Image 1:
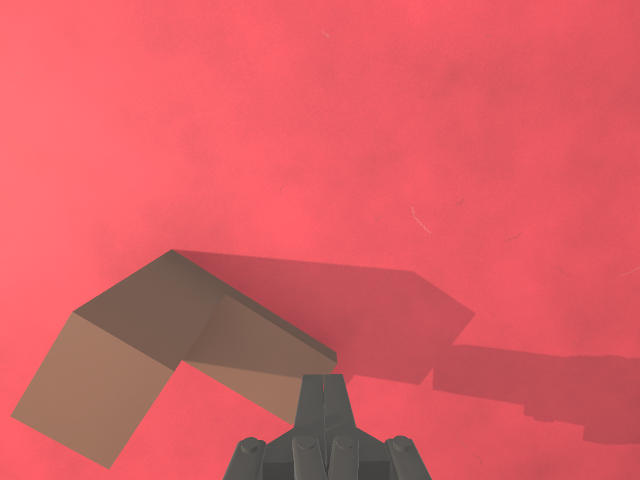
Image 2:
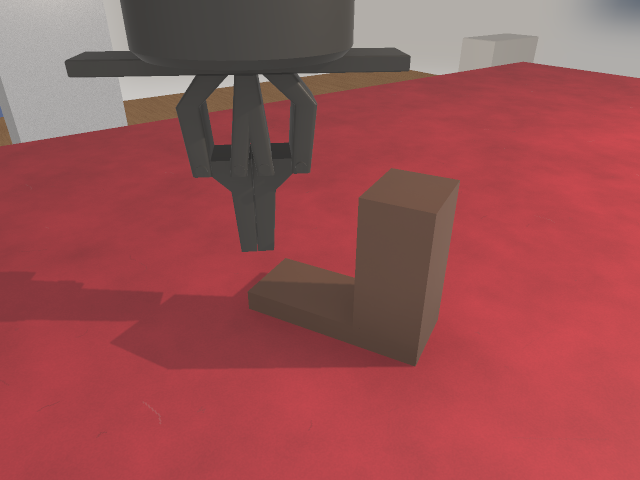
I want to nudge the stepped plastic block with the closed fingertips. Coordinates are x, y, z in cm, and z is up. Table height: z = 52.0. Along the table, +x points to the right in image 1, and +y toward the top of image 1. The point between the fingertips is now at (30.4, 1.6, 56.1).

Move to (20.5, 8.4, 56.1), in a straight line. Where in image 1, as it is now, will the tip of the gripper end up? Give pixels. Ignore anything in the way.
(27, 217)

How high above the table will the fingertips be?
4.1 cm

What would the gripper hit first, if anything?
The stepped plastic block

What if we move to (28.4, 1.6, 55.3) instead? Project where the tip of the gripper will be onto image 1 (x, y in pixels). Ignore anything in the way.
(271, 388)

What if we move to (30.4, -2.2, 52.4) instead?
(321, 426)

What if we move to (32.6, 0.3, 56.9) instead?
(384, 445)
